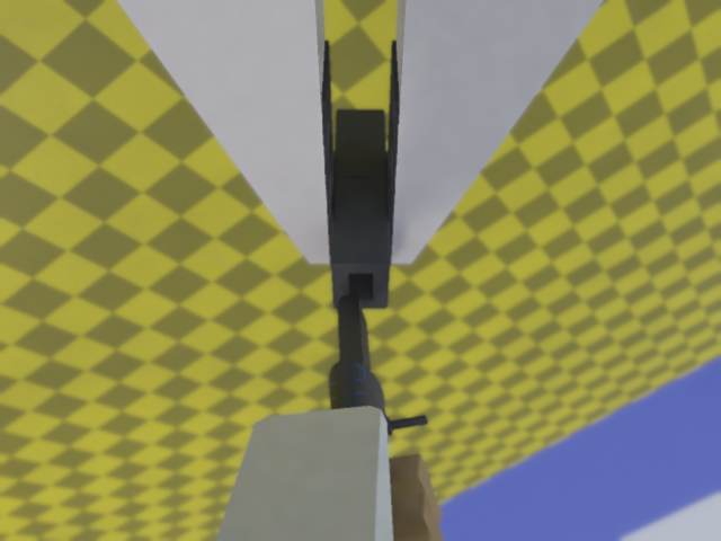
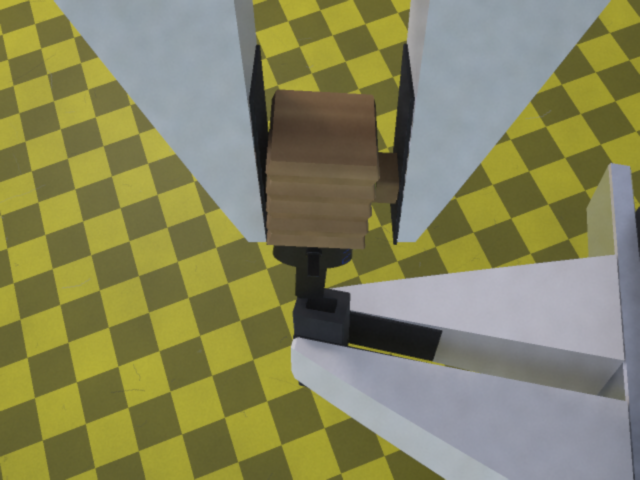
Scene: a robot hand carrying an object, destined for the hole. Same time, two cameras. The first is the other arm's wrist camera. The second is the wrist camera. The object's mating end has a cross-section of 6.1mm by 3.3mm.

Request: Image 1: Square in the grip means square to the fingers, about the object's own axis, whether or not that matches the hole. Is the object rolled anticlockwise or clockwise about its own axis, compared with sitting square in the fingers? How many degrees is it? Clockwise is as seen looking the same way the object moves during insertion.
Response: 0 degrees

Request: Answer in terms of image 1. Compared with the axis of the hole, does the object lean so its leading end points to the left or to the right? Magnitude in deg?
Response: 3 degrees left

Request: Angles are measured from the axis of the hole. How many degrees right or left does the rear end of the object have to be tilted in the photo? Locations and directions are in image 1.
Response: 3° left.

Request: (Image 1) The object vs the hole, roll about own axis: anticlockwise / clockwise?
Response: Anticlockwise

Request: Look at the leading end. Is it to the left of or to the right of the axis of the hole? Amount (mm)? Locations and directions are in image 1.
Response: 1.3 mm left

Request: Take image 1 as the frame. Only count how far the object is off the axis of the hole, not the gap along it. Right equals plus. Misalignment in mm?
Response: -1.3 mm

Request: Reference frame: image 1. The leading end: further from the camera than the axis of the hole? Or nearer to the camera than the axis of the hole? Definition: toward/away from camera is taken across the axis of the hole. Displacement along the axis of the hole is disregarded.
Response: Further

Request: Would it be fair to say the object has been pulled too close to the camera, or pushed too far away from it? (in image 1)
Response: pushed

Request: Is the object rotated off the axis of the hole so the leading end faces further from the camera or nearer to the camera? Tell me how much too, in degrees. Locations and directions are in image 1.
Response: 5 degrees further

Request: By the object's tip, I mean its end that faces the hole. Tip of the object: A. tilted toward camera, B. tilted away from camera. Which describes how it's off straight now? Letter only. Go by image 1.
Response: B

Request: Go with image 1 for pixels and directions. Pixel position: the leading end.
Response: (351,303)

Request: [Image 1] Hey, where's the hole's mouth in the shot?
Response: (360,287)

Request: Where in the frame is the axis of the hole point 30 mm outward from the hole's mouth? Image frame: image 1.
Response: (360,492)

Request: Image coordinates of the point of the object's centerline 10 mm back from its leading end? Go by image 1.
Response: (355,359)

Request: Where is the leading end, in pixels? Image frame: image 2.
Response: (308,294)

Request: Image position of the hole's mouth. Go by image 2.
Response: (321,303)

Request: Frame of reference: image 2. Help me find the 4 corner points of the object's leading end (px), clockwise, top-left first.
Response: (299,289), (318,290), (318,299), (298,298)

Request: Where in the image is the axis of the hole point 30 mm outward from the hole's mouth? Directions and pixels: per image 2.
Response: (319,208)

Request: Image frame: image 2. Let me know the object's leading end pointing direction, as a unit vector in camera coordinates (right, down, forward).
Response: [-0.06, 0.58, 0.81]

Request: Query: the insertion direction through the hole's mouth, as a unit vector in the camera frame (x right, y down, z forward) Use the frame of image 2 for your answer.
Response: [0.01, 0.64, 0.77]

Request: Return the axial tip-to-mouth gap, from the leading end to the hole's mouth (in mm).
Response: 0.7

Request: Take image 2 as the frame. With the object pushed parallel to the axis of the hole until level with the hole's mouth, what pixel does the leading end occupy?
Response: (308,296)

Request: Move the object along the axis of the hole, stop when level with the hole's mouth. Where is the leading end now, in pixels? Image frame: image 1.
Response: (351,300)

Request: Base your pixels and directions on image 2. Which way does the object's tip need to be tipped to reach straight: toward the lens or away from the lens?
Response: Toward the lens, by 4°.

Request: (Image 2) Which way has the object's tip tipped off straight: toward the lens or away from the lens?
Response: Away from the lens, by 4°.
